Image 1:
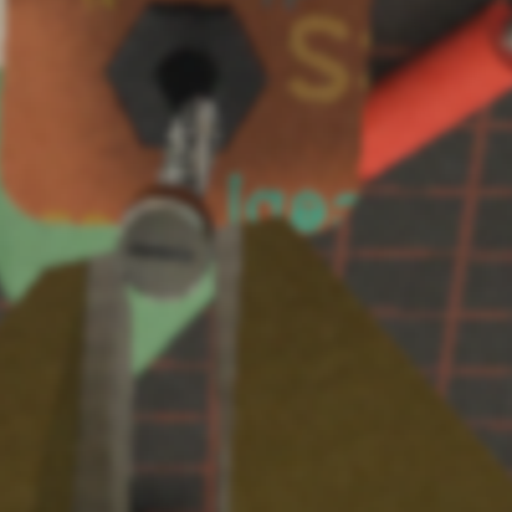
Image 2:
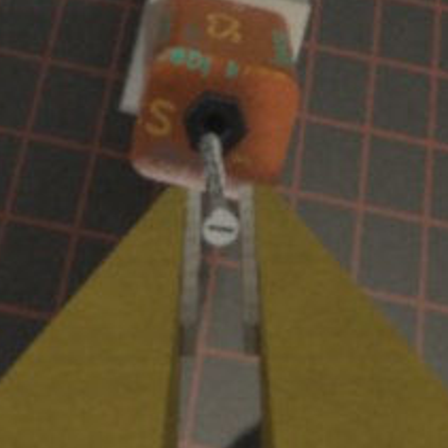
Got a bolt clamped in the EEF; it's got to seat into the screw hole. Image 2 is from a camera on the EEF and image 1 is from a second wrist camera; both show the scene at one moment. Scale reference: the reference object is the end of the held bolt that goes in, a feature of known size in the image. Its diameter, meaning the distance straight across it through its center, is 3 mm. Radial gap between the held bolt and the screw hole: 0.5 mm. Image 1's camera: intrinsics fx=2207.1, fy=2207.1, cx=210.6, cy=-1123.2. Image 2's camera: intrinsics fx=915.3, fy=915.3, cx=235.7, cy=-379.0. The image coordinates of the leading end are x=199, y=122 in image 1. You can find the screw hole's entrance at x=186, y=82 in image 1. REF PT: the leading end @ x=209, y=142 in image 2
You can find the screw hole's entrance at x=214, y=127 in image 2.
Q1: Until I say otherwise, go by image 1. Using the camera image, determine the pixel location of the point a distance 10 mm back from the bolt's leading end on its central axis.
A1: x=178, y=195

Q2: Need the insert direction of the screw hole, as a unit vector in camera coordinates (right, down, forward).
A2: [-0.01, -0.01, 1.00]

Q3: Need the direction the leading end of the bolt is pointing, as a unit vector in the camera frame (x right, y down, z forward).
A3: [0.12, 0.11, 0.99]

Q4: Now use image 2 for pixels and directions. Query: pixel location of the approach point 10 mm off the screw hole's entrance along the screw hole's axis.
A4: x=214, y=163

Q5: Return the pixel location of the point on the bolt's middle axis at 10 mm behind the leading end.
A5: x=216, y=190

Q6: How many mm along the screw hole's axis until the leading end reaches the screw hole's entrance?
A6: 5 mm

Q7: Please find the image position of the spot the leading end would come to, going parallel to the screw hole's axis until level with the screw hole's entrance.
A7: x=210, y=125

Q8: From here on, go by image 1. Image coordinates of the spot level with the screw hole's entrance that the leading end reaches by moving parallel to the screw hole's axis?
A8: x=198, y=83

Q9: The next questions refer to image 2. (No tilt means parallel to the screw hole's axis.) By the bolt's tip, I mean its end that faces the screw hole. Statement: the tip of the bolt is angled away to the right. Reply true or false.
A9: false

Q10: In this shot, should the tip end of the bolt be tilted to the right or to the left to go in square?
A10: It should be tilted to the right.

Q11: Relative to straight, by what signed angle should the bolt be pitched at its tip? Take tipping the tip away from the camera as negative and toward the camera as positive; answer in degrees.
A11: -8°

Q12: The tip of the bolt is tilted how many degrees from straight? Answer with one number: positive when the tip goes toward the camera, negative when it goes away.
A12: +8°
